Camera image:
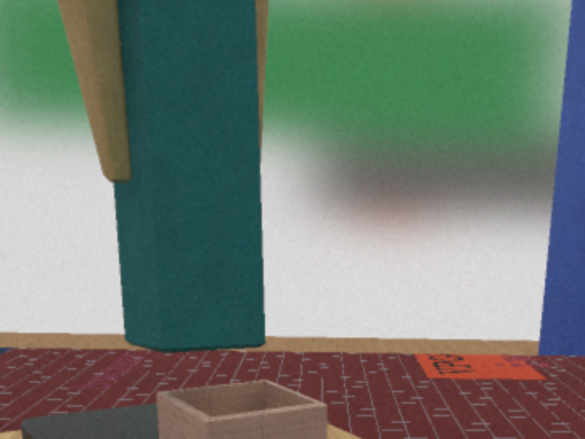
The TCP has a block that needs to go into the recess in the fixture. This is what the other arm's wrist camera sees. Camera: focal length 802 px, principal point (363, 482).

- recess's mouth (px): (240, 397)
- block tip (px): (194, 346)
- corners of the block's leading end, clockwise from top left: (130, 344), (219, 340), (259, 347), (165, 353)
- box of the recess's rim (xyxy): [165, 381, 316, 416]
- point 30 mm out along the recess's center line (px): (235, 232)
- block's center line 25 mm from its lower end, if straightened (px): (187, 206)
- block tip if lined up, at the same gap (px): (238, 349)
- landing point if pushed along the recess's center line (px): (196, 393)

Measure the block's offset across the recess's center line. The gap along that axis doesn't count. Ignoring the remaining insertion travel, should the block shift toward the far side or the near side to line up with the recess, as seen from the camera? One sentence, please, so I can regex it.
It should shift toward the near side.

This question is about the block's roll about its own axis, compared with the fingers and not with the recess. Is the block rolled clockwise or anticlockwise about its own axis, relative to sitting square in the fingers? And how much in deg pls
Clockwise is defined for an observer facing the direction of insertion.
0°

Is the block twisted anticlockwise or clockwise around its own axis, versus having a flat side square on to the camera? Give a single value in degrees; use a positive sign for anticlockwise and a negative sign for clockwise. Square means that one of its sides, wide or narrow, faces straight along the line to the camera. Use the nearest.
22

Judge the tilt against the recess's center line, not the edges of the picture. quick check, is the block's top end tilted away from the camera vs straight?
yes

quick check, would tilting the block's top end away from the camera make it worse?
yes

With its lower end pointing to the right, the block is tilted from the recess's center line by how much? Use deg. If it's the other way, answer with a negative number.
0
